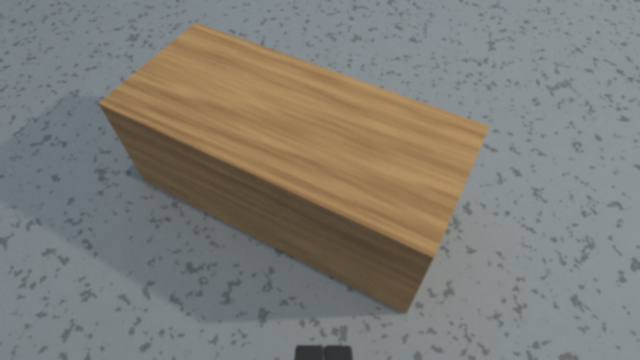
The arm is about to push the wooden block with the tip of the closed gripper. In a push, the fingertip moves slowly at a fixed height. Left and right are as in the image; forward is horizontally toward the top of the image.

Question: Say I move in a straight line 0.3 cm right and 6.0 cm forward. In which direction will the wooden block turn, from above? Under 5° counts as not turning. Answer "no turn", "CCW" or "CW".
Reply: CCW

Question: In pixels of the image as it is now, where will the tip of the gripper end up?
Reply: [329, 206]

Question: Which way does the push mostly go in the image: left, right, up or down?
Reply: up

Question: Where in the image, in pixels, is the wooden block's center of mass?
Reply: [292, 156]

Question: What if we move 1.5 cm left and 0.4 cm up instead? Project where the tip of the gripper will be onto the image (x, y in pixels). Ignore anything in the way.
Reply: [278, 354]

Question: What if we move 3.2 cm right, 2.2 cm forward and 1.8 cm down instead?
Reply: [403, 309]

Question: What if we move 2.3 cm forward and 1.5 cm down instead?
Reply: [323, 306]
